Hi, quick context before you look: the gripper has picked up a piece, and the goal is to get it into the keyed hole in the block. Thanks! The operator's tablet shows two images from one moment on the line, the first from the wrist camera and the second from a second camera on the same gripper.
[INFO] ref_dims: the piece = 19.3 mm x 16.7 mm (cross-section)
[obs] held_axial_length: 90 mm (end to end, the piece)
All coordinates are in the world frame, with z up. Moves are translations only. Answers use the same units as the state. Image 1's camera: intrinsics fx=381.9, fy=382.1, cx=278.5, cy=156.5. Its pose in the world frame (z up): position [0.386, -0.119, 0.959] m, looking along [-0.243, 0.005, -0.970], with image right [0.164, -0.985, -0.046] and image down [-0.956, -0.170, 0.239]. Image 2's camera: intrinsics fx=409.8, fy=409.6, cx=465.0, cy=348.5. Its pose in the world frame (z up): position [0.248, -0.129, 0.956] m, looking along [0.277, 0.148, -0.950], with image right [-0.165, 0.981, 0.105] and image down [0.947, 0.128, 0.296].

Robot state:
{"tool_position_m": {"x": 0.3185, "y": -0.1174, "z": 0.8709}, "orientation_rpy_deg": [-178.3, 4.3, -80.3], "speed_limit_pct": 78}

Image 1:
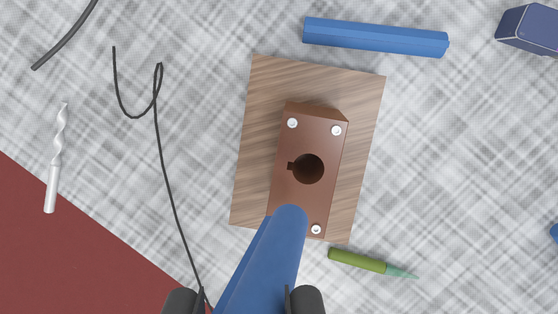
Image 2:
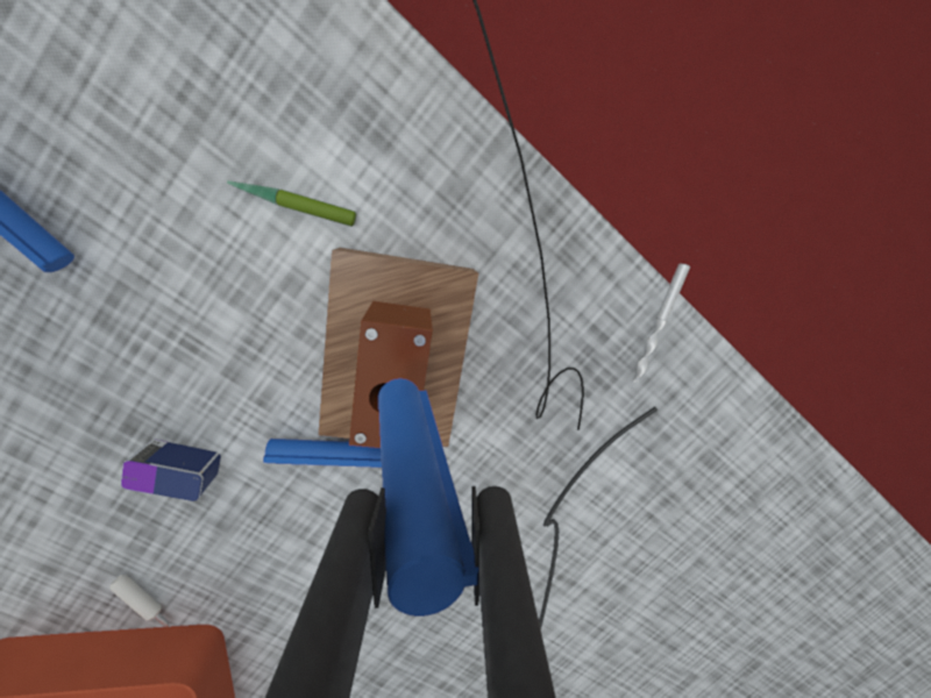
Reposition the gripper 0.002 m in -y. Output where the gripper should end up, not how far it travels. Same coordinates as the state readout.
{"x": 0.3185, "y": -0.1194, "z": 0.8709}
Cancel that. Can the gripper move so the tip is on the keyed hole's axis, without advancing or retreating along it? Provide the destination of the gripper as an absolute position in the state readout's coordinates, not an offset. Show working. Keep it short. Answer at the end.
Now at {"x": 0.3185, "y": -0.1174, "z": 0.8709}
Move by {"x": 0.0163, "y": -0.0062, "z": 0.0000}
x: 0.3185 + 0.0163 = 0.3348
y: -0.1174 - 0.0062 = -0.1236
z: 0.8709 + 0.0000 = 0.8709
Answer: {"x": 0.3348, "y": -0.1236, "z": 0.8709}
